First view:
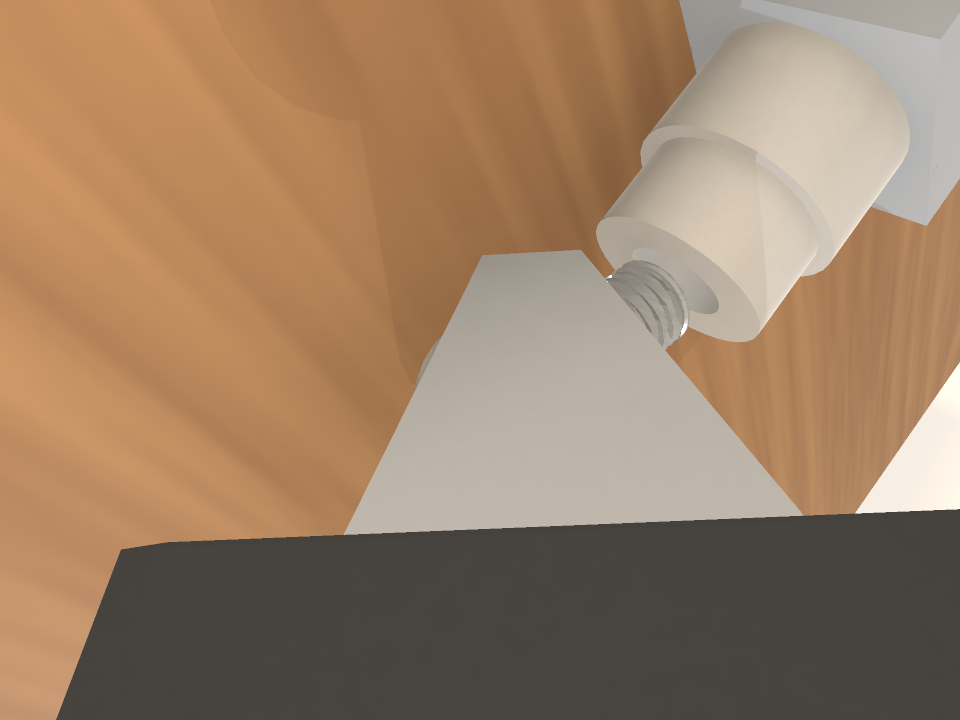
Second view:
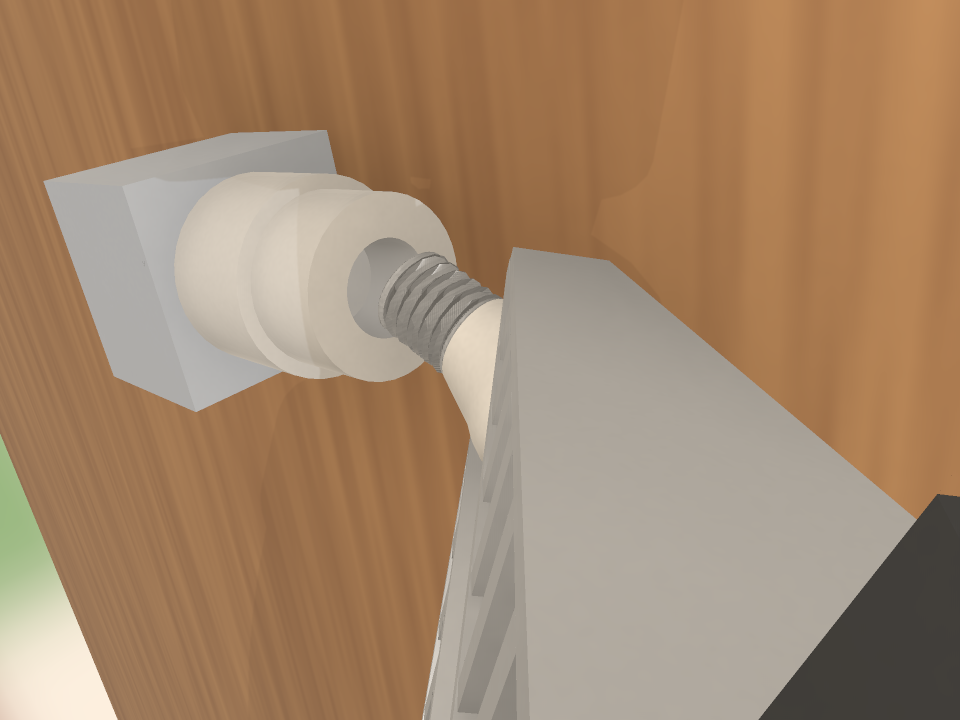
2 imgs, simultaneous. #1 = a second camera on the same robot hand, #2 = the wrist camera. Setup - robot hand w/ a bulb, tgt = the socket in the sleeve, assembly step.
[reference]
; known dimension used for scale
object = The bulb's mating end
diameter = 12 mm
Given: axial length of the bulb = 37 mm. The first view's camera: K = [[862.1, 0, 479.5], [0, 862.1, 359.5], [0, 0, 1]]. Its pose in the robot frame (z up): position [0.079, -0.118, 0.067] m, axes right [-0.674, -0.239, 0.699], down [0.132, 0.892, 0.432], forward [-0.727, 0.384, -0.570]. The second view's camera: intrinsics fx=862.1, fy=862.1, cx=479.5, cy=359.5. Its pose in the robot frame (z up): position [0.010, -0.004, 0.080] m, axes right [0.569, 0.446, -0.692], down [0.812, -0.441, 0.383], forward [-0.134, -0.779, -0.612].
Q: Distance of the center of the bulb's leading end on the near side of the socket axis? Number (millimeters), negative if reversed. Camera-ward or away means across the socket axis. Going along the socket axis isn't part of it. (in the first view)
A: -0.2

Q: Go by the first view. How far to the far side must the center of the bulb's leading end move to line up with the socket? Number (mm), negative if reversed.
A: -0.2

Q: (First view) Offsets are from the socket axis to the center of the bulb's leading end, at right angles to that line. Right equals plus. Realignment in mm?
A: 0.7 mm

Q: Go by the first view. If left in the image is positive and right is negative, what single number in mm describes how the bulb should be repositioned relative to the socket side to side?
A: -0.7 mm

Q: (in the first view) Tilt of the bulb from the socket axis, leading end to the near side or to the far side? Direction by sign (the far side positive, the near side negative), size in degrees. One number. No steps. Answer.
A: 23

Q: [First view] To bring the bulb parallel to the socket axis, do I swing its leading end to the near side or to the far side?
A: near side

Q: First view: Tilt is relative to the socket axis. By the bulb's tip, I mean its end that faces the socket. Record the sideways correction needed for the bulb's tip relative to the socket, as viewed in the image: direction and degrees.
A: Left, 12°

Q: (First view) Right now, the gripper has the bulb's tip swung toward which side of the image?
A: Right
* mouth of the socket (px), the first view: (674, 281)
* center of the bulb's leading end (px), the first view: (653, 300)
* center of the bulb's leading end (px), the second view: (410, 290)
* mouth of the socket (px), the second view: (388, 288)
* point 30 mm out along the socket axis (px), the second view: (569, 319)
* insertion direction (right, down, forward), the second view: [-0.70, -0.17, 0.69]
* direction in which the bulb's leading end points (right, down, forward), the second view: [-0.71, -0.55, 0.45]
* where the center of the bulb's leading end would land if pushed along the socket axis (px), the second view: (392, 287)
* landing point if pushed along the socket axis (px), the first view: (669, 278)
